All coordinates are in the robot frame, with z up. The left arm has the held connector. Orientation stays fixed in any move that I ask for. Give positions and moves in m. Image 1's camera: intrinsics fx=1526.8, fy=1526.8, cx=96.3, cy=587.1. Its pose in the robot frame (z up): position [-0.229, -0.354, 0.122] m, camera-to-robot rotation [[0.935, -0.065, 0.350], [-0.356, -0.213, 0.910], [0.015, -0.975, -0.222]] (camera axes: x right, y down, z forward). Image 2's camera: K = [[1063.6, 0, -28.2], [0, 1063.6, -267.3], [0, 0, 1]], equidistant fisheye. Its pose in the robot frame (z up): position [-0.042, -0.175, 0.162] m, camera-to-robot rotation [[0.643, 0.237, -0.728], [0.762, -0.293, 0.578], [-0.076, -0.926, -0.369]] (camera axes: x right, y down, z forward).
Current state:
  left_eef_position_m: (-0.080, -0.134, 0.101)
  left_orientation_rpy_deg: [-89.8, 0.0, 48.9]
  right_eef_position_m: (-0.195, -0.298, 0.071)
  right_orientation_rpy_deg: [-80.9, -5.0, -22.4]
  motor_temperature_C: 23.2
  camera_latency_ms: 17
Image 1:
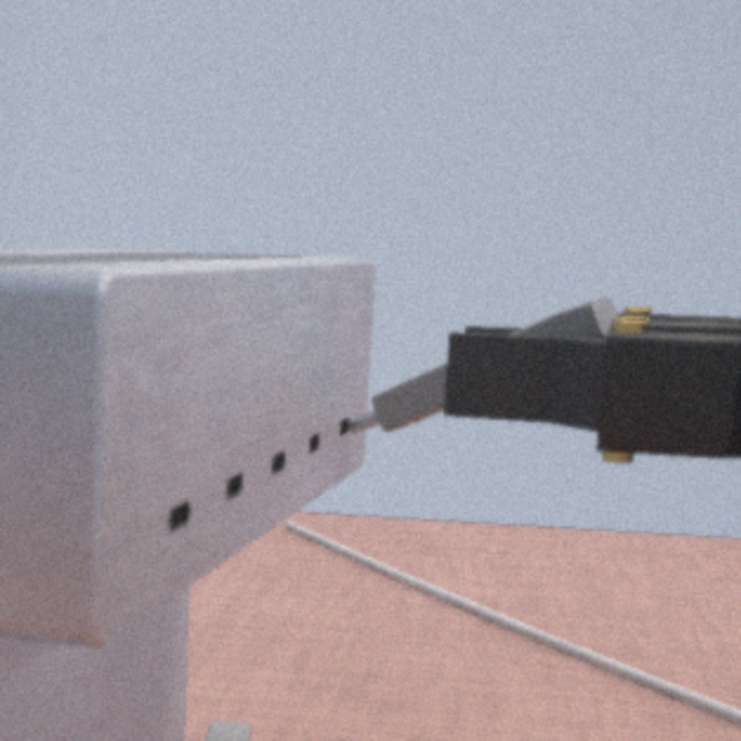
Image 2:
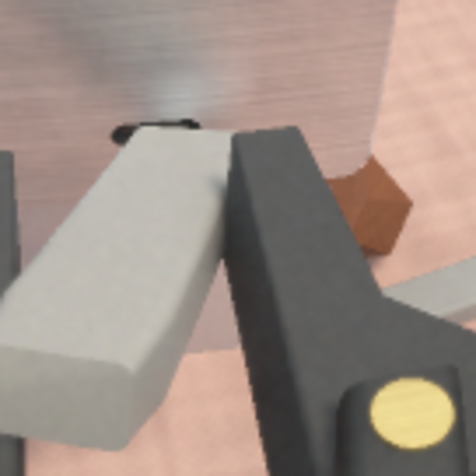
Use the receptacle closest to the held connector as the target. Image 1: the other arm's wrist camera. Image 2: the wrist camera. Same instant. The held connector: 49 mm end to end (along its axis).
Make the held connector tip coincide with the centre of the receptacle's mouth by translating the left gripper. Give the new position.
(-0.084, -0.136, 0.101)
